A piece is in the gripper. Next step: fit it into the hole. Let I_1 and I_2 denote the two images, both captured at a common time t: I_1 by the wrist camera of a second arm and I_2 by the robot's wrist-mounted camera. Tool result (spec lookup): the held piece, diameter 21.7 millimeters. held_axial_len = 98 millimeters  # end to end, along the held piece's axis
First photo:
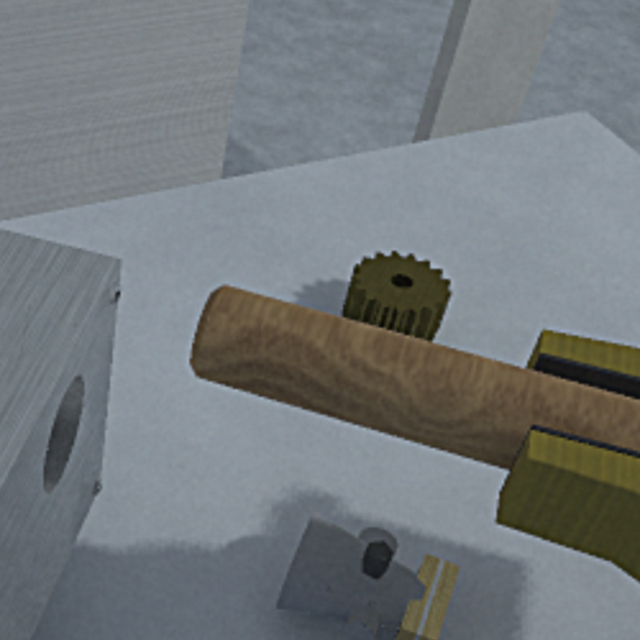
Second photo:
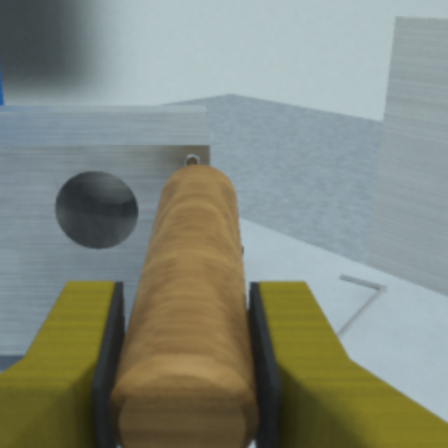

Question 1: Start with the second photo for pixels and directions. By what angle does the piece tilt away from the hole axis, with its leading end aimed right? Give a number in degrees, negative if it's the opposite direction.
2
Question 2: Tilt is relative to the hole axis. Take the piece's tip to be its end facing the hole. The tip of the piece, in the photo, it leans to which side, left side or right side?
right
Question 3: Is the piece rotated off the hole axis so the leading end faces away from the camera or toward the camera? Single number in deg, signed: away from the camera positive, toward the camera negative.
-1
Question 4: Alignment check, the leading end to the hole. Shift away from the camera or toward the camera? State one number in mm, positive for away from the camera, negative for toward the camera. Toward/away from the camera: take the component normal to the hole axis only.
18
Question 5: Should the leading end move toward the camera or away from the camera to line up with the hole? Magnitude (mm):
Away, 18 mm
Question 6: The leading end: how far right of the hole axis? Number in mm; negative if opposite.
30
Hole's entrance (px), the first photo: (64, 434)
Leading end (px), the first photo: (202, 328)
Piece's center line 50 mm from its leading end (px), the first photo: (421, 392)
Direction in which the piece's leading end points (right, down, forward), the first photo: [-0.93, -0.30, 0.21]
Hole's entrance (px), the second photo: (96, 211)
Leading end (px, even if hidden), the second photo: (198, 199)
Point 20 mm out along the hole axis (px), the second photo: (87, 234)
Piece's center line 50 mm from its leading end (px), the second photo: (193, 276)
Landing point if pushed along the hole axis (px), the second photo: (197, 177)
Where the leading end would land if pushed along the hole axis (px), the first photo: (113, 305)
